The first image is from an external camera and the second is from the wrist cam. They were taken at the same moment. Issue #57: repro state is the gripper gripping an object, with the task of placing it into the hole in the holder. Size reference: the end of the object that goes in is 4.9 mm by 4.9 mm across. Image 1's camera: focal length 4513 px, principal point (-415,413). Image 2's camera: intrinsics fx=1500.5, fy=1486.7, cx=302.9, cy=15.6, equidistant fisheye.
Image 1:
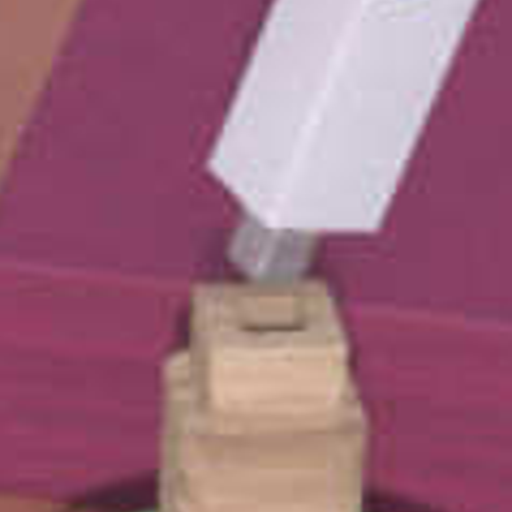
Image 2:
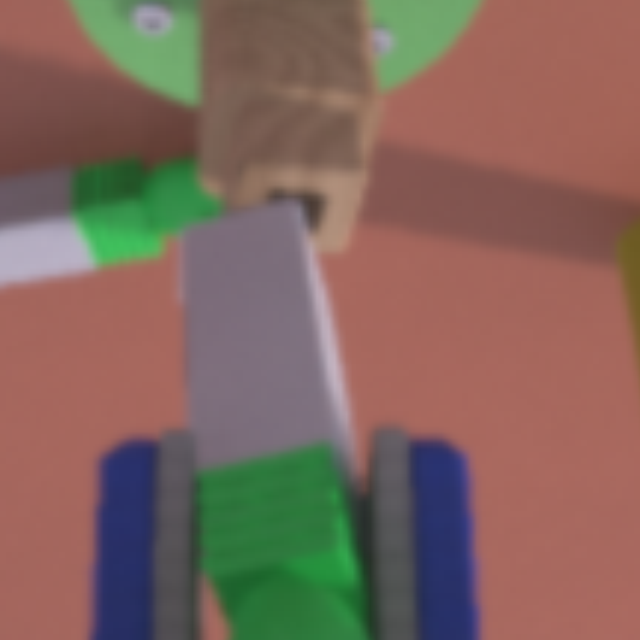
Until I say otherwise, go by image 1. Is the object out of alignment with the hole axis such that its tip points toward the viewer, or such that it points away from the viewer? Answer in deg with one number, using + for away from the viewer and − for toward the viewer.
-4
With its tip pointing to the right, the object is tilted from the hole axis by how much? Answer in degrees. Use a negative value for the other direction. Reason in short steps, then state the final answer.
Tip at (262,268)
20 mm back along its center line: (351,58)
If it were straight, that would be at (276,52)
The difference has a component of 75.1 px to the right
At about 12.63 px/mm, that's 75.1 / 12.63 = 5.9 mm
Its back end leans asin(5.9 / 20) = 17° that way, so its tip points to the left
So: -17
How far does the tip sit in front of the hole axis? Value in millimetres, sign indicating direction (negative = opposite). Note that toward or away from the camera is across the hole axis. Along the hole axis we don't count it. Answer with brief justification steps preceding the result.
Image 1: tip at (262,268), hole at (270,314)
Image 2: tip at (250,227), hole at (293,211)
Let g be the gap along the axis, d the offset away from image 1's camera, and s the offset to the right in image 1
s ≈ -0.9 mm
In image 1 it looks 3.8 mm out along the axis: 0.86 g + 0.51 d = 3.8
In image 2 it looks -3.7 mm across the axis (right is positive): -0.92 d + 0.4 s = -3.7
Solving: g = 2.3 mm, d = 3.6 mm
So: -3.6
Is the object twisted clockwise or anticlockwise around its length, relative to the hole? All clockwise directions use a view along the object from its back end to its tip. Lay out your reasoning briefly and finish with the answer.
Across its tip, its midline runs from (239,267) to (286,268)
Matched to the hole, that would run from (235,261) to (290,274)
So it's rolled about 23° anticlockwise
So: anticlockwise
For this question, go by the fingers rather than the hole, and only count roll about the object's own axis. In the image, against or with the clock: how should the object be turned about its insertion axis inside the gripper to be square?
with the clock
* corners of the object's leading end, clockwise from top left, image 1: (224,251), (271,252), (301,284), (254,283)
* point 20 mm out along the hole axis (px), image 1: (284,98)
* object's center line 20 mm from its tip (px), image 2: (266,363)
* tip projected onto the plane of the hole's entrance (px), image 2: (250,209)
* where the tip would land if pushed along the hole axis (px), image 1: (261,291)
